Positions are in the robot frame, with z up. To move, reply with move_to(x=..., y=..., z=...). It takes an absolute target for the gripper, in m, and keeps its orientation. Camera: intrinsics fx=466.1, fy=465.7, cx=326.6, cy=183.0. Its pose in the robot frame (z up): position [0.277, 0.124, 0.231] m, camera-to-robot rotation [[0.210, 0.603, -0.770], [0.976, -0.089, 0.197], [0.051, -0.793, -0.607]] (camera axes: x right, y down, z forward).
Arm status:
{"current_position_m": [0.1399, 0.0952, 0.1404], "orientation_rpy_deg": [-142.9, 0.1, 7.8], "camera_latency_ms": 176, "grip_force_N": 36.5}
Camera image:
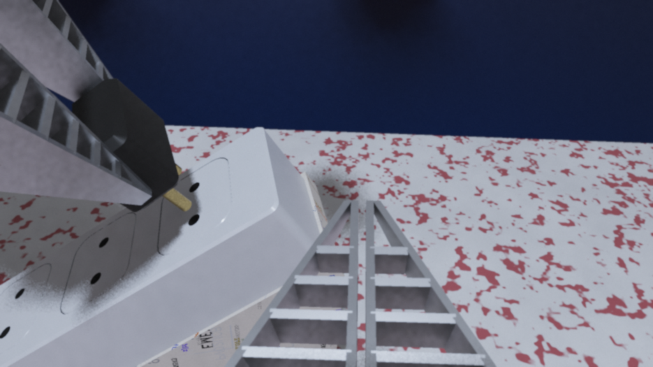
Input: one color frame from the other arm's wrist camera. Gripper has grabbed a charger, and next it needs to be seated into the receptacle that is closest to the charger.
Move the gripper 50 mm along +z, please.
move_to(x=0.1399, y=0.0952, z=0.1904)
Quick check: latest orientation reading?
[-142.9, 0.1, 7.8]
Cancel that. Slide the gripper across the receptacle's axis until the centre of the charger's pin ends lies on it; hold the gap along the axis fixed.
move_to(x=0.1424, y=0.0955, z=0.1406)
